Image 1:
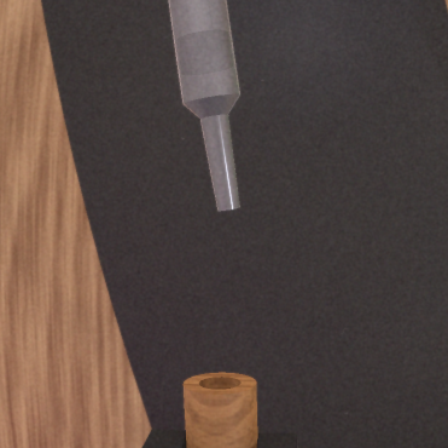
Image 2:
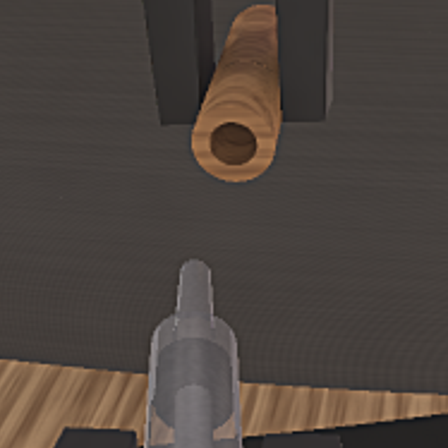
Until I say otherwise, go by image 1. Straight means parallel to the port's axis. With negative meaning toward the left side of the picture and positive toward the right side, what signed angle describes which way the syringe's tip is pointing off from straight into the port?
+9.2°
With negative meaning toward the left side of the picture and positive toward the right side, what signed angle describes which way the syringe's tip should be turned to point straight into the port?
-9.2°
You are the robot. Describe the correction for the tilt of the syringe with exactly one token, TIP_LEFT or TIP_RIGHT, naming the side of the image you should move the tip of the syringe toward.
TIP_LEFT
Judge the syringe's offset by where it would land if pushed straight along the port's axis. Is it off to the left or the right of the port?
right
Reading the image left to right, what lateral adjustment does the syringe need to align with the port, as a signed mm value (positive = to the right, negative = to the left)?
-2.2 mm
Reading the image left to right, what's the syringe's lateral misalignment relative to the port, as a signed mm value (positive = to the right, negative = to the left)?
+2.2 mm
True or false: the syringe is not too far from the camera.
False
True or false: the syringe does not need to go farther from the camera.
True
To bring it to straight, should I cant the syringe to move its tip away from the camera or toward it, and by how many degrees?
Tip toward the camera, 3.3°
